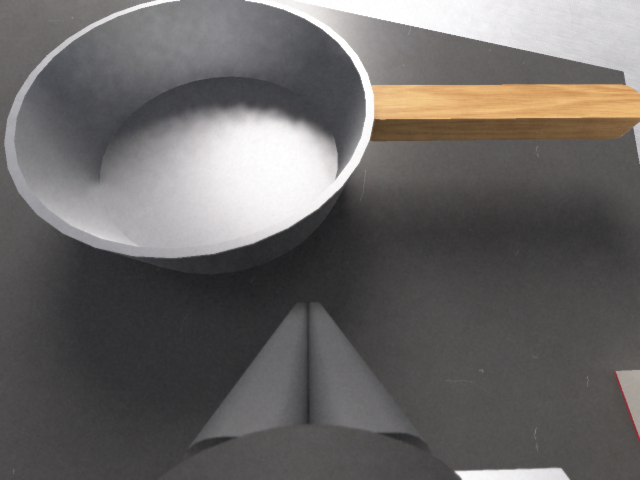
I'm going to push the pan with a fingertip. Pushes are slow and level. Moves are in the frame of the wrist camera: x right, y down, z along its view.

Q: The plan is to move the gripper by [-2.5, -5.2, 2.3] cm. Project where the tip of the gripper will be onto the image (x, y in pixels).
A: [257, 198]

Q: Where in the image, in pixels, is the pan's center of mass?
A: [236, 141]

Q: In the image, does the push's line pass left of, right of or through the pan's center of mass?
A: Through it

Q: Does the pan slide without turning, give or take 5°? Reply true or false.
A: true

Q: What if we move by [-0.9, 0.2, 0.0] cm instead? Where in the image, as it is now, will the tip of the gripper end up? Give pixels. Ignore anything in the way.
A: [285, 325]

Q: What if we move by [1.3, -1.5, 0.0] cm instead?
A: [341, 282]

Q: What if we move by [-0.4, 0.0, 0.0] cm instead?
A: [298, 320]

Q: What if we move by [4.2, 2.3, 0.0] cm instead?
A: [413, 377]
